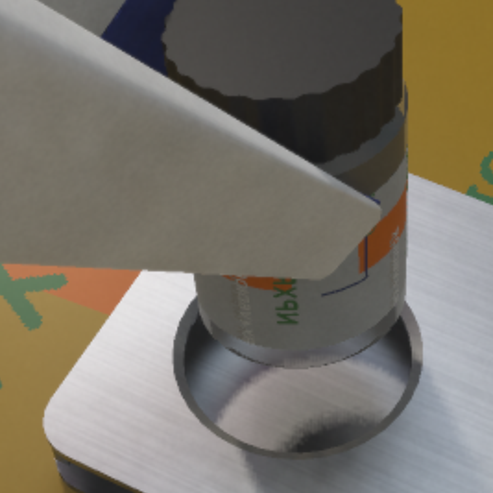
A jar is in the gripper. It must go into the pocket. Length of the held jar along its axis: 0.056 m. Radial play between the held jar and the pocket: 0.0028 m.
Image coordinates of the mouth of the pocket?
(297, 351)

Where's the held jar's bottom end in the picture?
(302, 299)

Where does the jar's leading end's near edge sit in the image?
(302, 367)

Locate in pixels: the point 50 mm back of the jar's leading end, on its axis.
(283, 56)

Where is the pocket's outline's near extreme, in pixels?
(298, 449)

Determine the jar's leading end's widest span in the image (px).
184 px

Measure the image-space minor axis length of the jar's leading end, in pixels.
130 px

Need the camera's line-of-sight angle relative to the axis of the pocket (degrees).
35 degrees

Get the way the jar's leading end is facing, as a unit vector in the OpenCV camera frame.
[0.09, 0.56, 0.82]

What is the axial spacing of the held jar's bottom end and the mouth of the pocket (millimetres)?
10.8 mm

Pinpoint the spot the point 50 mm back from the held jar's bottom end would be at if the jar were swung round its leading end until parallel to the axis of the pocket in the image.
(300, 90)

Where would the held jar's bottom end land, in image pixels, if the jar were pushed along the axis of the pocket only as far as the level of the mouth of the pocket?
(302, 334)

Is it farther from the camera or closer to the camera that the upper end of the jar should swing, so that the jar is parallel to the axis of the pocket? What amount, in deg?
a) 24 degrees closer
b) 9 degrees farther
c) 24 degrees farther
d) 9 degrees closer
d

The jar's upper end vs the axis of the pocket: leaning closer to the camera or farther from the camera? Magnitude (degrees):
Farther, 9 degrees

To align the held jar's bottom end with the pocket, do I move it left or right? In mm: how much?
Left, 1.0 mm

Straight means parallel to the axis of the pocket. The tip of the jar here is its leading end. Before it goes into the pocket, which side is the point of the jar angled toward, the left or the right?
It's angled toward the right.

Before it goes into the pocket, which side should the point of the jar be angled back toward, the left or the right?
It should be angled back toward the left.

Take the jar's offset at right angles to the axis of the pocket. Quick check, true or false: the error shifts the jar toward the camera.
False

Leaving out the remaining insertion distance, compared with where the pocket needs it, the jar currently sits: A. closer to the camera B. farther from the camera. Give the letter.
B

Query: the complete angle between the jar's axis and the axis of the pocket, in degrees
9 degrees
